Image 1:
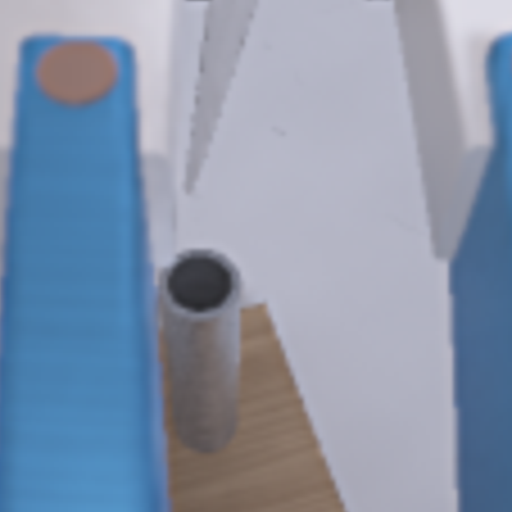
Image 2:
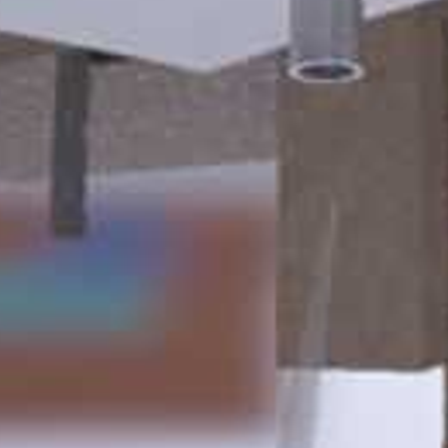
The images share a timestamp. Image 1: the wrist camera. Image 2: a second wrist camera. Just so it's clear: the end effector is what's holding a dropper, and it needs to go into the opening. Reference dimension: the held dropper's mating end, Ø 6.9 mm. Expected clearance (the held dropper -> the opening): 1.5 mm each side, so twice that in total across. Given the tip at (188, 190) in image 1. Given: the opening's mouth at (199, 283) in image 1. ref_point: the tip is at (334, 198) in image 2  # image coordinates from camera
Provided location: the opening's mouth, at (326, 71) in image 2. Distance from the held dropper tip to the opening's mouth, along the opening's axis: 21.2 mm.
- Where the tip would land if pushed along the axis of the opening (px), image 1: (192, 262)
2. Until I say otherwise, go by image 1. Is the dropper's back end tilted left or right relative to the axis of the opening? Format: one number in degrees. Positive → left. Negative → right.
-8
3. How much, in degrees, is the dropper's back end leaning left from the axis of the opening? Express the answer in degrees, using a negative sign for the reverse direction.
-8
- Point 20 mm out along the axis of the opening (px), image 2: (327, 188)
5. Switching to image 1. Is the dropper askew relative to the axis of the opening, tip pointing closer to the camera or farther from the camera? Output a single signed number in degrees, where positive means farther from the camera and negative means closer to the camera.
+1
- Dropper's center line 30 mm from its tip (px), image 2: (307, 373)
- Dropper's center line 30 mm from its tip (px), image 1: (219, 55)
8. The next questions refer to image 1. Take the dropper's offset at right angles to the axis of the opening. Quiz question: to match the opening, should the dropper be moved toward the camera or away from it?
Toward it
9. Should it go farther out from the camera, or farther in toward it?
Farther in toward the camera, 4 mm.
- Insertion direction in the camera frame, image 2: [0.01, -1.00, 0.05]
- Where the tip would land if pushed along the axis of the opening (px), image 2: (333, 78)
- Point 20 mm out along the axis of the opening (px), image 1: (197, 217)
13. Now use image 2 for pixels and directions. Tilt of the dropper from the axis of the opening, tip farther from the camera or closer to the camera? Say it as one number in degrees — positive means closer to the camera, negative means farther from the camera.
-1
